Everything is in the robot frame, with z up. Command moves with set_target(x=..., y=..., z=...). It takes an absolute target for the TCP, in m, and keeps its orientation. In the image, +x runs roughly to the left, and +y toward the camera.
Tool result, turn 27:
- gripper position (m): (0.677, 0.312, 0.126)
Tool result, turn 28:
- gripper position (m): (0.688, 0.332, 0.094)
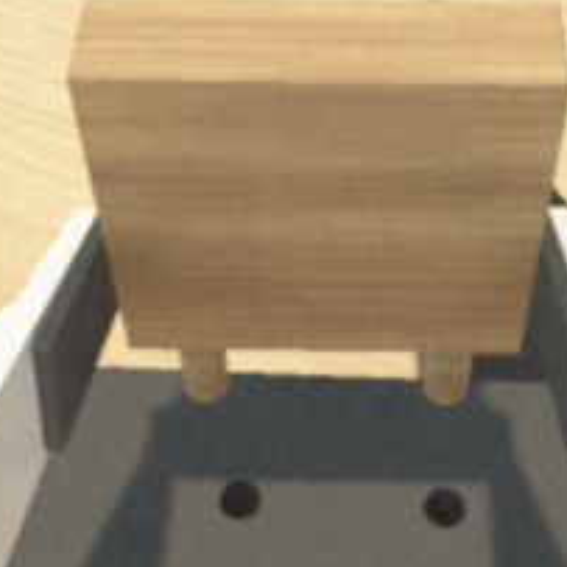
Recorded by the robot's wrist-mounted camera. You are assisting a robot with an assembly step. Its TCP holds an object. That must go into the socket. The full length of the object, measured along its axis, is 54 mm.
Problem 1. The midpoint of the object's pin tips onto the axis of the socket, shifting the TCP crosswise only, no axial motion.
set_target(x=0.686, y=0.334, z=0.094)

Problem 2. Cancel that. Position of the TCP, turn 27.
(0.677, 0.312, 0.126)
